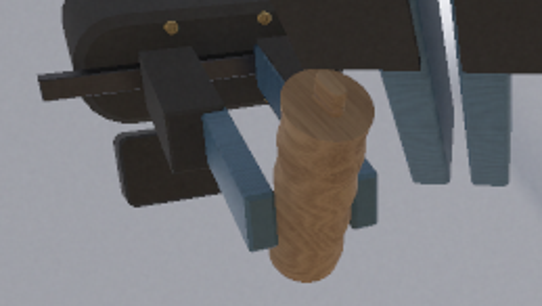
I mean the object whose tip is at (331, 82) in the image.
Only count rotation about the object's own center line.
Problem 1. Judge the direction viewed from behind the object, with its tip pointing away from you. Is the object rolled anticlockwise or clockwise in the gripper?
clockwise
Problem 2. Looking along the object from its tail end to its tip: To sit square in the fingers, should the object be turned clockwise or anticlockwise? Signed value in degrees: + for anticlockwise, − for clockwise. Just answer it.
+22
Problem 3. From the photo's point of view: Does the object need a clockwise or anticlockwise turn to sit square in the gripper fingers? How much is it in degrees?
22° clockwise
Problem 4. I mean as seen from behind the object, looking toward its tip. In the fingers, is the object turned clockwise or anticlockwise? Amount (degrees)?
22° clockwise
